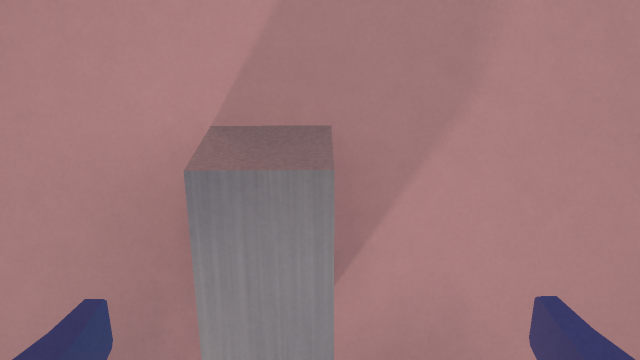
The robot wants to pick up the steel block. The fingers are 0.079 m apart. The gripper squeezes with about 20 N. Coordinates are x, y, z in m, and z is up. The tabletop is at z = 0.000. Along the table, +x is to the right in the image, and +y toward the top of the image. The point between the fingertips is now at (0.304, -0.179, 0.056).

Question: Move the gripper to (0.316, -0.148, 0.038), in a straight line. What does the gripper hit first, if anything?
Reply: Nothing
